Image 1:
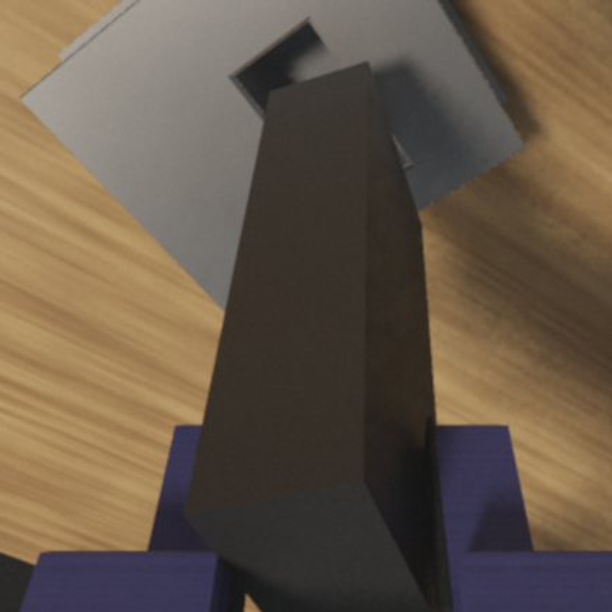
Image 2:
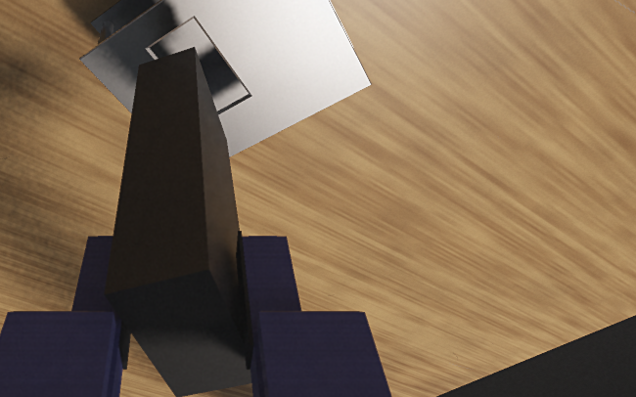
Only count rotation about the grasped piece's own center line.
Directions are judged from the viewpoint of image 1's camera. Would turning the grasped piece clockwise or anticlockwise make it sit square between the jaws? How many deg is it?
18° clockwise
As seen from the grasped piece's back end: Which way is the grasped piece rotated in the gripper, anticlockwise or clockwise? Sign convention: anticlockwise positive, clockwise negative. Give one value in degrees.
+18
